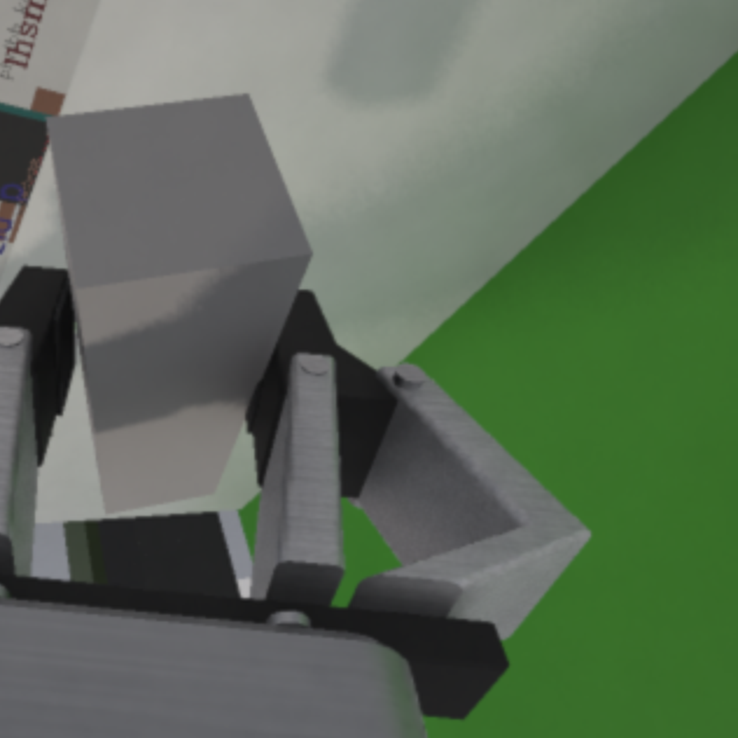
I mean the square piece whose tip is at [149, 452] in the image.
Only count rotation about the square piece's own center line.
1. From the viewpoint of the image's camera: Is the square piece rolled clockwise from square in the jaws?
No

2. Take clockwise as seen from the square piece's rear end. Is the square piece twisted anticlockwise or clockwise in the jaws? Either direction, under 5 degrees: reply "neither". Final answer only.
Anticlockwise

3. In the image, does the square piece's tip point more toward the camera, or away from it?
Away

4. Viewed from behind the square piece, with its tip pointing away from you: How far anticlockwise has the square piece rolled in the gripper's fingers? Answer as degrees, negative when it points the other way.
16
